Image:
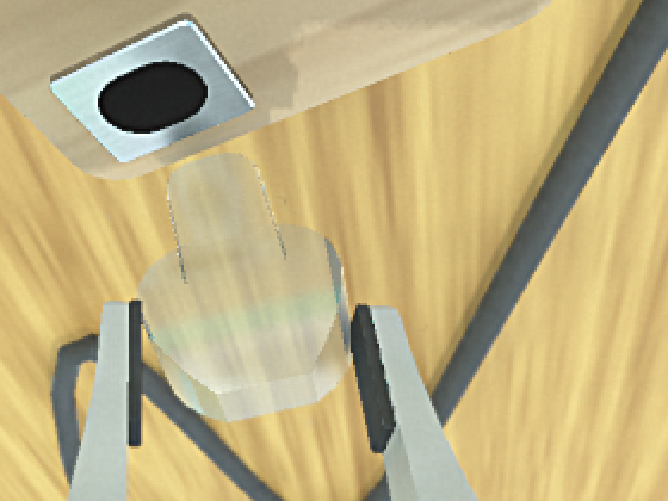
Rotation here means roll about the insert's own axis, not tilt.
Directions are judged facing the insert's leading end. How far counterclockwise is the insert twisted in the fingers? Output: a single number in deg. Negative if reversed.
-15
